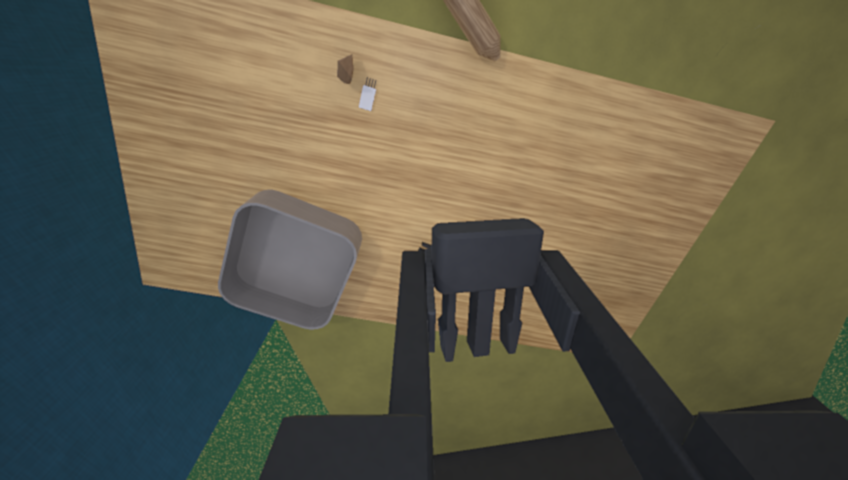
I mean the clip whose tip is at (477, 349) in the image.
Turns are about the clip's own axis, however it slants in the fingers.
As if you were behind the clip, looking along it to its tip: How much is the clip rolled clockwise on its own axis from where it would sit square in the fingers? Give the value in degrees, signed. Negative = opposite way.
-9
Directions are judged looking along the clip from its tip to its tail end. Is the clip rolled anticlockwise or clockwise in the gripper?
Clockwise
